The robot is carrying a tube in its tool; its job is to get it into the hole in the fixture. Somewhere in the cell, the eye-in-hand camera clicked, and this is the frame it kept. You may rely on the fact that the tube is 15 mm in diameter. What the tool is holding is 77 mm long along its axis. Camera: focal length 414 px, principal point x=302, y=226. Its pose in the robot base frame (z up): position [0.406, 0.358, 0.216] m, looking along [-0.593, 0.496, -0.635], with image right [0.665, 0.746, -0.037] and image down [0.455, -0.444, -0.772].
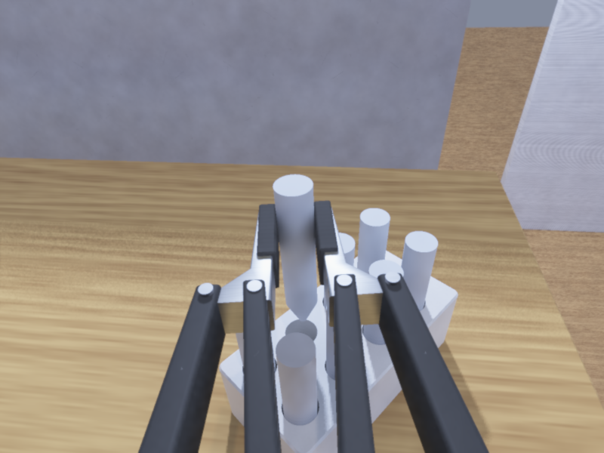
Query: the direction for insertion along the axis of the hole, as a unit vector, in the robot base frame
[0.00, 0.00, -1.00]
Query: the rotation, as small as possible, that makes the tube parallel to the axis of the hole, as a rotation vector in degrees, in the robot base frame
[0, 1, 0]
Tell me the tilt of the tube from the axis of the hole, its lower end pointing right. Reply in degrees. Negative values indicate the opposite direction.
1
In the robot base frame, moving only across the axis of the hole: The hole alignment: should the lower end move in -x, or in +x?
-x
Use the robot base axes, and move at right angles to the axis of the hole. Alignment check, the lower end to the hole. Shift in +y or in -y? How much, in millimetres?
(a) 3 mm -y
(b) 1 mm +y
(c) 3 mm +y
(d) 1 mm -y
d
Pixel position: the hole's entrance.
x=301, y=332
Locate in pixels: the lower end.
x=302, y=318
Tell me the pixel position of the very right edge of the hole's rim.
x=317, y=331
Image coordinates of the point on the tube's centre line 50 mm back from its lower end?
x=297, y=240
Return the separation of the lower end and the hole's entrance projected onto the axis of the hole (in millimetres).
11 mm
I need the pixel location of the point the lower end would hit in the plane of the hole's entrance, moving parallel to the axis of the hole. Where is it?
x=303, y=332
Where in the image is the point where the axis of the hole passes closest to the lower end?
x=300, y=318
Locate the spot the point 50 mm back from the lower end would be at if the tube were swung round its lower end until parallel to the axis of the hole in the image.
x=298, y=241
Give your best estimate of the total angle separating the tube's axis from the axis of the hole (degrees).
1 degree
